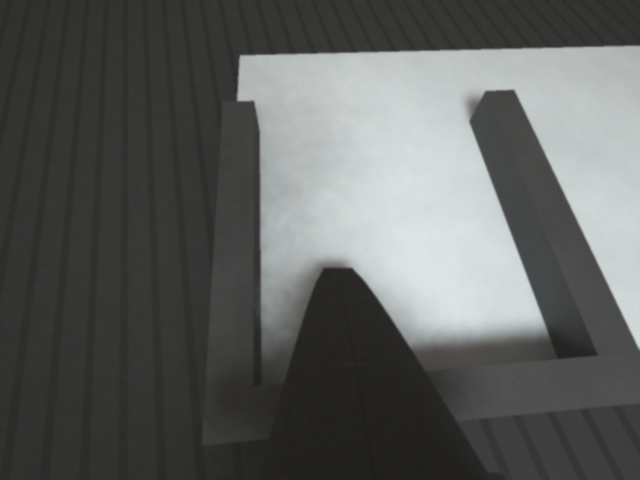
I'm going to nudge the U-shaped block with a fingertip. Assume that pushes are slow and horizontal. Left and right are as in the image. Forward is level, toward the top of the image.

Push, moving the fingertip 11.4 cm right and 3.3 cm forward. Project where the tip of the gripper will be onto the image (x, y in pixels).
[560, 212]

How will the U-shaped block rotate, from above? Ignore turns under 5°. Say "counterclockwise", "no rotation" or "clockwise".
no rotation

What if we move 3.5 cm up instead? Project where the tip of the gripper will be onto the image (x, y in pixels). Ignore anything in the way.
[343, 235]
